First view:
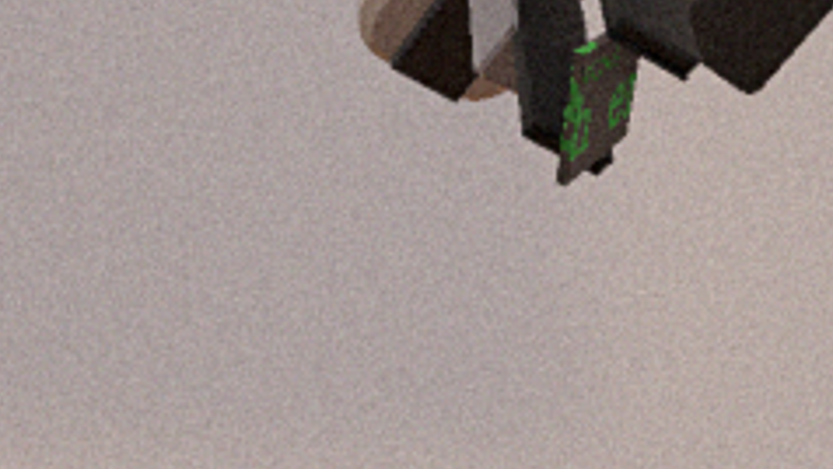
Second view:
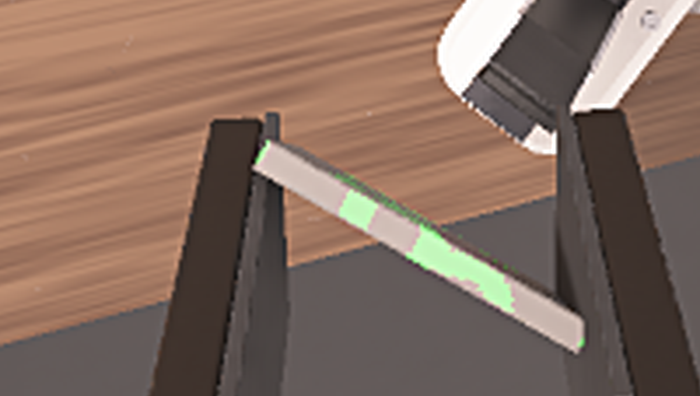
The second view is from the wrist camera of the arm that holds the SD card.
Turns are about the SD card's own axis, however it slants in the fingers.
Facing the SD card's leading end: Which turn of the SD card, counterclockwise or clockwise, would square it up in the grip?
clockwise
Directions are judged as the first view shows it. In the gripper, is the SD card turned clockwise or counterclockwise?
counterclockwise
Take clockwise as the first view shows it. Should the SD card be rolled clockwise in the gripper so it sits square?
yes
